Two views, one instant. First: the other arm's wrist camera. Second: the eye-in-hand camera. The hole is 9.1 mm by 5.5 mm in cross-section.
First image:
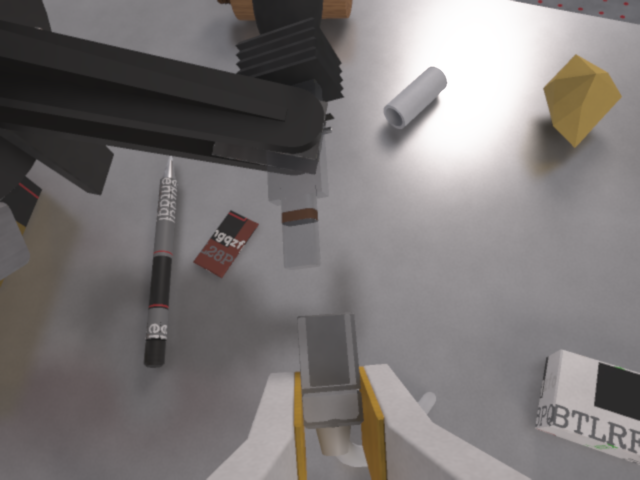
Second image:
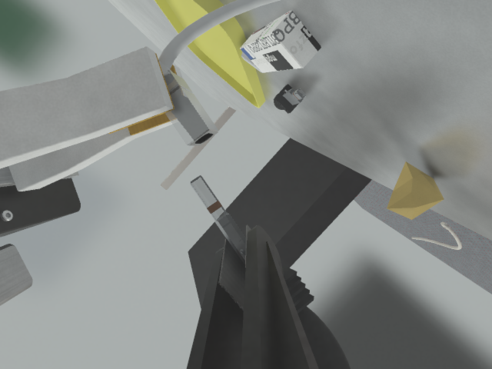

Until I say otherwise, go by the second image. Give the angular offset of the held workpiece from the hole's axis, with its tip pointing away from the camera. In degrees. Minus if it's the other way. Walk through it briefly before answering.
If it were straight, the held workpiece would be seen about 84° from end-on
It's seen about 85° from end-on
Its rear end leans 85 - 84 = 1° away from the camera, so its tip points toward the camera
So: -1

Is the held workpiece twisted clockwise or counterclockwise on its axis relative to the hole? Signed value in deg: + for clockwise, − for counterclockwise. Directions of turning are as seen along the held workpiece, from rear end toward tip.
24

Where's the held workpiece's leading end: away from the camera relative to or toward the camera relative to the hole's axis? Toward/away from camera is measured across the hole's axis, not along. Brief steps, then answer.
The second image: tip at (195, 179), hole at (204, 138)
The first image: tip at (302, 267), hole at (324, 315)
Let g be the gap along the axis, d the offset away from the second image's camera, and s the offset to the right in the second image
s ≈ -10.4 mm
In the second image it looks 9.6 mm out along the axis: 0.98 g + 0.19 d + 0.01 s = 9.6
In the first image it looks -4.0 mm across the axis (right is positive): 0.97 d + 0.23 s = -4.0
Solving: g = 10.2 mm, d = -1.7 mm
So: Toward

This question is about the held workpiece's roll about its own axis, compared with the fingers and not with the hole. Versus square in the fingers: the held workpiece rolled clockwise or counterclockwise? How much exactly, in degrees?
Clockwise, 24°
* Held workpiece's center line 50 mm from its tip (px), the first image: (291, 62)
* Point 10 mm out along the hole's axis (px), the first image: (321, 272)
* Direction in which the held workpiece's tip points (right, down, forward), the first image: [0.06, 0.98, -0.21]
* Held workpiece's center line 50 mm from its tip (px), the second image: (278, 301)
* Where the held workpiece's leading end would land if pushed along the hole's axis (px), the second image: (178, 154)
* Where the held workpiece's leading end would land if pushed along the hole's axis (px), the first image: (305, 314)
